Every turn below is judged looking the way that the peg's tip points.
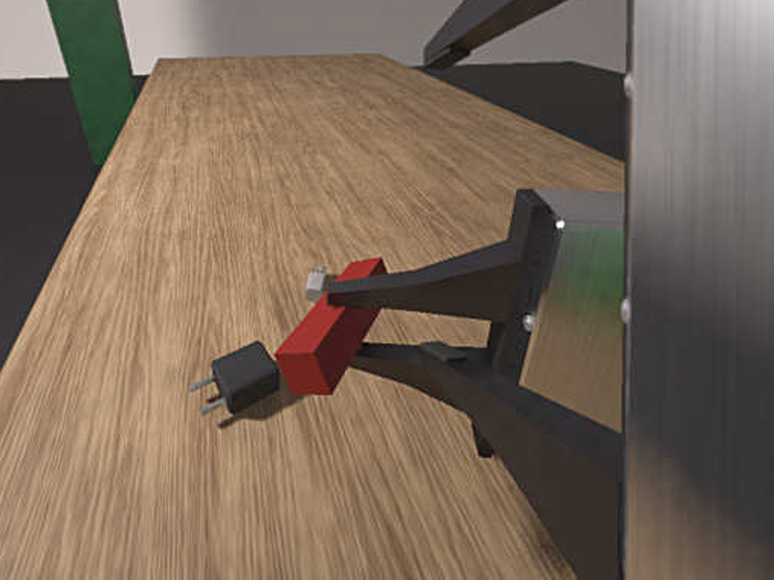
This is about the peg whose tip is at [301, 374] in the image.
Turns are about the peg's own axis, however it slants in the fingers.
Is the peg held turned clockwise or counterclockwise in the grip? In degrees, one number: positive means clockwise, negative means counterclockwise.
23.6
